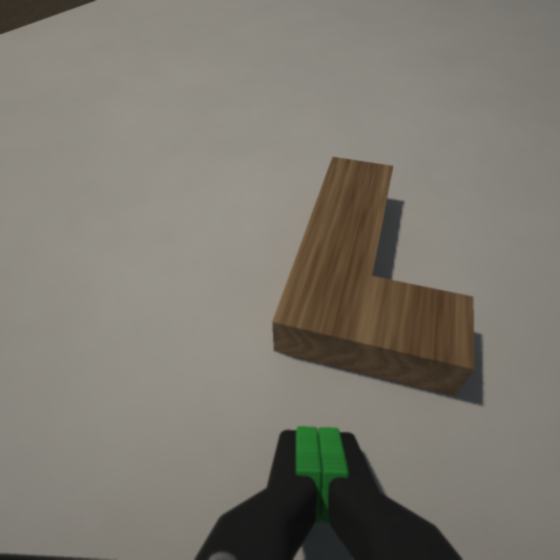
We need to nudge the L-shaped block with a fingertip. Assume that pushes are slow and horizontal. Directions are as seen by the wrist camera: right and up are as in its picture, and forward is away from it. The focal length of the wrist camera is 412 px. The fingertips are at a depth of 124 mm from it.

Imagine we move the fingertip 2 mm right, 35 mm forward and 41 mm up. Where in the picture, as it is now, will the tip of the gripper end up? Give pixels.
(313, 303)

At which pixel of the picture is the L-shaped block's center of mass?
(357, 267)

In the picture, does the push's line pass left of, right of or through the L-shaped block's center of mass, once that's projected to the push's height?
Left of it

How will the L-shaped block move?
It slides, and turns clockwise by about 5° (seen from above).
